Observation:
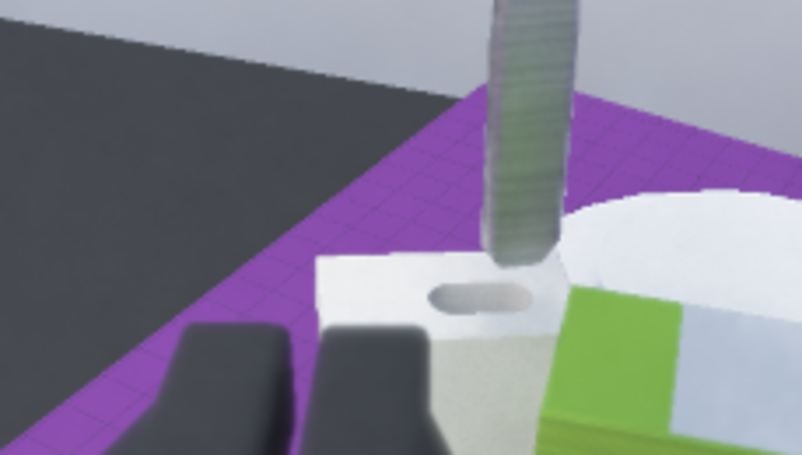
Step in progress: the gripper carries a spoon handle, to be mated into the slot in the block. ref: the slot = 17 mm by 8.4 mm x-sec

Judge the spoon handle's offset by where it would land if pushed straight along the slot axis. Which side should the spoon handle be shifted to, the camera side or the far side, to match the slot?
The camera side, 1.5 mm.

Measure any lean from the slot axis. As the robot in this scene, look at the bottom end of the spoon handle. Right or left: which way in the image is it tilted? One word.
right

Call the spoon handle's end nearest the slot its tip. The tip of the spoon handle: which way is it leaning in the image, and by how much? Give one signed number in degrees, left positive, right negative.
-2°

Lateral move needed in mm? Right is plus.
-5.6 mm
